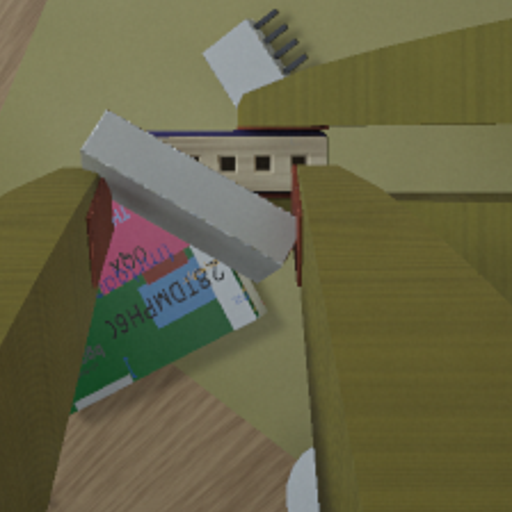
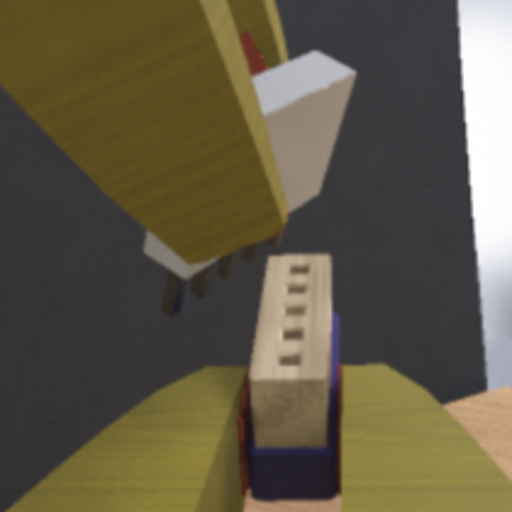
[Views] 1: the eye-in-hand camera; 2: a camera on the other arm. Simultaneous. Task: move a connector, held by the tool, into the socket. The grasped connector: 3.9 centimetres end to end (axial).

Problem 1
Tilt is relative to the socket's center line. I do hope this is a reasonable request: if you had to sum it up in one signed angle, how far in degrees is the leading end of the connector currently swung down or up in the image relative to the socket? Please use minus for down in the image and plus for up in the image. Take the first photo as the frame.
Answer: -17°
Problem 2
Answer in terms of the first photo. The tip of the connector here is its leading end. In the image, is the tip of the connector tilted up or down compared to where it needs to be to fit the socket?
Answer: down
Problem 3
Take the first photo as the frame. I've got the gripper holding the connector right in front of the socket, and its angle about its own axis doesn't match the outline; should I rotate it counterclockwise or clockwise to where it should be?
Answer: Rotate it 30° counterclockwise.
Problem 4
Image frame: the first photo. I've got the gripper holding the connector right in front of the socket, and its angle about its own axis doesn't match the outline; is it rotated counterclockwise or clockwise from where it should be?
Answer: It's rotated 30° clockwise from where it should be.
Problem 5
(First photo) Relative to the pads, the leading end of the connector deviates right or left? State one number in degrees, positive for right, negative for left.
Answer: -10
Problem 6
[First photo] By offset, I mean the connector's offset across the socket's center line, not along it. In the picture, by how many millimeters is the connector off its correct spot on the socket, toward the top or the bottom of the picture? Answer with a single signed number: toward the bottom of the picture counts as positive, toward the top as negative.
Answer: +13.6 mm
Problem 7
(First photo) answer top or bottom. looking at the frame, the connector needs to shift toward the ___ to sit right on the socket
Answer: top
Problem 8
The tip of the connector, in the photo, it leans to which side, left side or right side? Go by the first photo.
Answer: left
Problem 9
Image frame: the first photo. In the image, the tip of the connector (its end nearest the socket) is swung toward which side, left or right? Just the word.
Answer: left
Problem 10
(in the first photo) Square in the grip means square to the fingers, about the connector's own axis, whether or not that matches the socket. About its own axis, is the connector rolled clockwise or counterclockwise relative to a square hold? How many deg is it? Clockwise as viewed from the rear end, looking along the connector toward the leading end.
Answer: 29° clockwise
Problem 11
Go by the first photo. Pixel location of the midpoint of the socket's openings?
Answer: (227,164)
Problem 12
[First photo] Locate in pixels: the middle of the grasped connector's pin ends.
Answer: (176,225)
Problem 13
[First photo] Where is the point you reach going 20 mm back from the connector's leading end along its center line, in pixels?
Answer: (184,207)
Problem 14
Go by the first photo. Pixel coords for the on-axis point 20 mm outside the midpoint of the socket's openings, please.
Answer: (224,168)
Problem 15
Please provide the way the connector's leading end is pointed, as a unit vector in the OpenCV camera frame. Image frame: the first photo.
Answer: [-0.15, 0.29, 0.94]
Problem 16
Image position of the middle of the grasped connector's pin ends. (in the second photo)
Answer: (225,274)
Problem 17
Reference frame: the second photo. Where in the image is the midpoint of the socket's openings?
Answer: (294,309)
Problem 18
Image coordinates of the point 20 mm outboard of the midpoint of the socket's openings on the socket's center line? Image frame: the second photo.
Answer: (289,205)
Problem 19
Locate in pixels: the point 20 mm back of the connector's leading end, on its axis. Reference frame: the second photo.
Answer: (247,186)
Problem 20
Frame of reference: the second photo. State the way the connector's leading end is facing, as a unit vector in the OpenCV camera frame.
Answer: [-0.25, 0.74, 0.63]
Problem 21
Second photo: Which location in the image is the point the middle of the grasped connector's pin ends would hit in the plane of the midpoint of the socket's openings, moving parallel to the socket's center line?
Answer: (225,280)
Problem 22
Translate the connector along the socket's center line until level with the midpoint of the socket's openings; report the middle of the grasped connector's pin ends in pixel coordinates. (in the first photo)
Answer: (176,225)
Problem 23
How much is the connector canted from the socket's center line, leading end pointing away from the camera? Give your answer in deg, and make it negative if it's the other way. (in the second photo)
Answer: 12
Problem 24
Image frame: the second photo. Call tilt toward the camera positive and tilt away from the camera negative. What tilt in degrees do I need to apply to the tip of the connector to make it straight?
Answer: +12°
